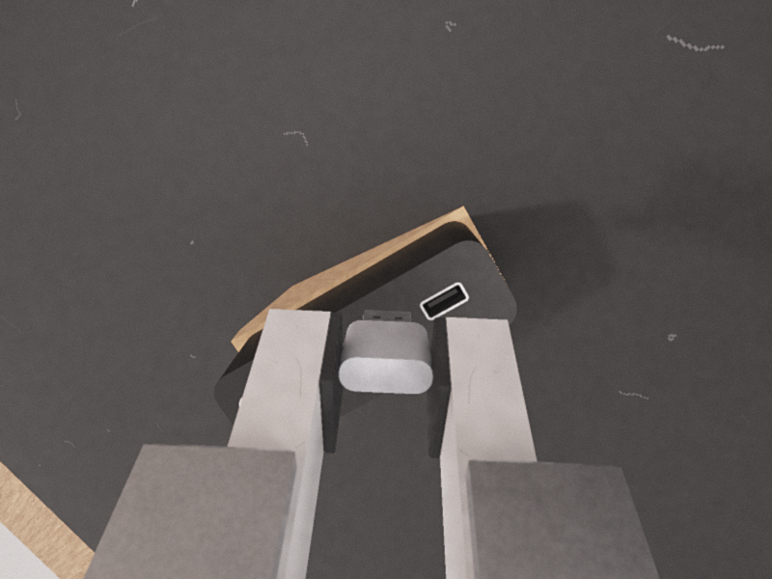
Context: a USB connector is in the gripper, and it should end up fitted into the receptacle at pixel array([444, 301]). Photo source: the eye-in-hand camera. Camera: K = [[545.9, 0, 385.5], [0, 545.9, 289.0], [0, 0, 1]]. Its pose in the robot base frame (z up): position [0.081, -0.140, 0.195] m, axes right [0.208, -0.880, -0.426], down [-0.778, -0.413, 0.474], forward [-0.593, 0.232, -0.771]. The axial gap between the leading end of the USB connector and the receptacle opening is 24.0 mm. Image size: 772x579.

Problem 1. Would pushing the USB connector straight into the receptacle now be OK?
Not yet. Roll the USB connector 33 deg counterclockwise, as seen from its back end. Shift the USB connector 16.2 mm right and 5.2 mm away from the camera. Then push it straight in.
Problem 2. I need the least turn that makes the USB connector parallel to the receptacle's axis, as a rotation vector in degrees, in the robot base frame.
[0, 0, 0]
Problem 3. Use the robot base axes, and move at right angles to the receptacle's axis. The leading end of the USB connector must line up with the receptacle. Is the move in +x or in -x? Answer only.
+x
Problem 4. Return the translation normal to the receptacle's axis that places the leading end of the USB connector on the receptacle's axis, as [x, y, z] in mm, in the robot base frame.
[1.2, -15.8, -6.4]
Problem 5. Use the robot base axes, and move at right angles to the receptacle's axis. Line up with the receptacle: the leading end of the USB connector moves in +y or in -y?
-y
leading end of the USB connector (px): x=387, y=318
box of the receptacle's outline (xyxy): [421, 283, 467, 318]
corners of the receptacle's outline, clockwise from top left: x=421, y=304, x=458, y=283, x=467, y=298, x=430, y=318
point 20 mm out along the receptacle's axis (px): x=451, y=323
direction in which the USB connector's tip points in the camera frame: [0.01, -0.27, 0.96]
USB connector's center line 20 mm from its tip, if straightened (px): x=386, y=348
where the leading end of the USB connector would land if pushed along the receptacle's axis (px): x=388, y=292
